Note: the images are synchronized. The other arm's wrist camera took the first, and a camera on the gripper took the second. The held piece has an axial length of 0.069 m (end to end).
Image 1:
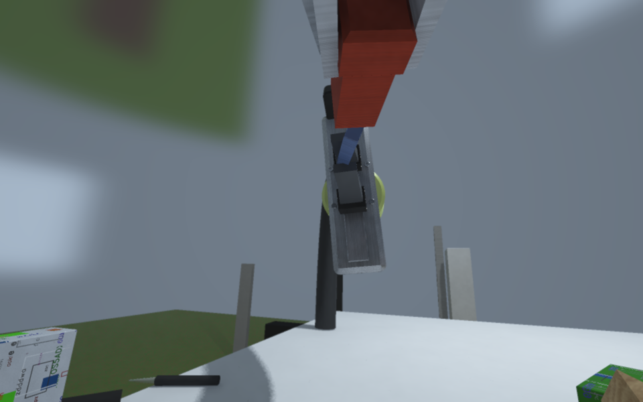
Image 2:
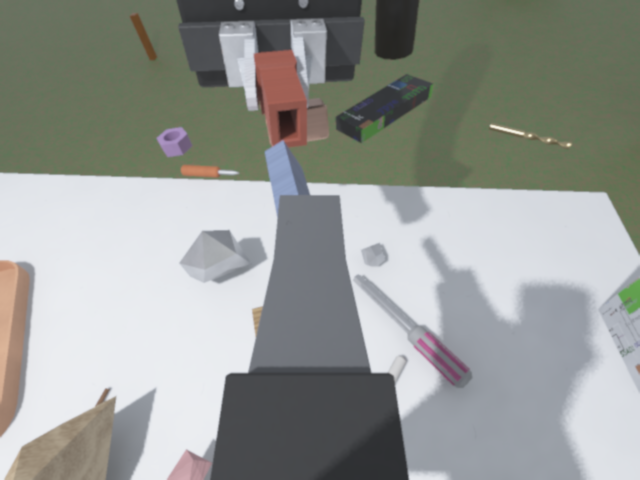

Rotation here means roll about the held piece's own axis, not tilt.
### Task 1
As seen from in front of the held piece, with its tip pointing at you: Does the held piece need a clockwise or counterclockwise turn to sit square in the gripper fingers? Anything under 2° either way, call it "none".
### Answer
Counterclockwise
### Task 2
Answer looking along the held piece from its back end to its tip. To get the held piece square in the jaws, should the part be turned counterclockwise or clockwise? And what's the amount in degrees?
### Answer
Clockwise, 27°
